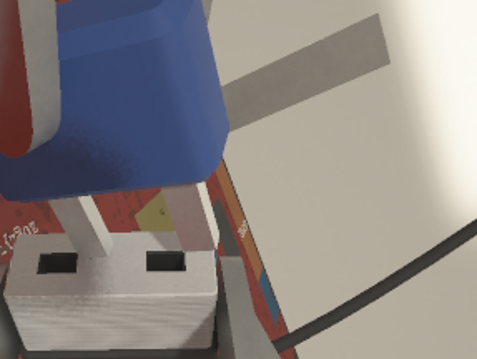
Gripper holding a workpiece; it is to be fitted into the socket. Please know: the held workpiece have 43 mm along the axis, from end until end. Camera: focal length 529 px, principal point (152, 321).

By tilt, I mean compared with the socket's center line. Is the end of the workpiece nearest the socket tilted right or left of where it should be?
right

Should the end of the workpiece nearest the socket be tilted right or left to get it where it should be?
left

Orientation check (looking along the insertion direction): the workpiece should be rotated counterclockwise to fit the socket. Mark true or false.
True

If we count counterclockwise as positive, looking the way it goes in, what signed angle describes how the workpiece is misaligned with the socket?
-13°

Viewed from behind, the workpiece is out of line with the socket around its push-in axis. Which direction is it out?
Clockwise

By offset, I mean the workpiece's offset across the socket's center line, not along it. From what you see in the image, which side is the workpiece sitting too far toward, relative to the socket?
The right

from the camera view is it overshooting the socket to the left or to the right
to the right

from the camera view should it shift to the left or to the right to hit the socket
to the left

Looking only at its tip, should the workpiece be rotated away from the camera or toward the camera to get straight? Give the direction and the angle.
Away from the camera, 7°

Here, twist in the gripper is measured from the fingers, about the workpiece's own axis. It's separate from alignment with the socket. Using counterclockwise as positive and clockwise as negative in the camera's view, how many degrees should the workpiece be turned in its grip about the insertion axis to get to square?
-25°

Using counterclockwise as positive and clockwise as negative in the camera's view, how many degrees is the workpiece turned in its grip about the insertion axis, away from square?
+25°

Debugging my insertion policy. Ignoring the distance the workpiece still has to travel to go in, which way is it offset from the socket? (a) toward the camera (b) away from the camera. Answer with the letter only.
a

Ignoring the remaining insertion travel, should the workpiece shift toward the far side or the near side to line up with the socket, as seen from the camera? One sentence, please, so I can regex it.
It should shift toward the far side.

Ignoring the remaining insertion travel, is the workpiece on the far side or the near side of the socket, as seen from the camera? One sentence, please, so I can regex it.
It is on the near side.
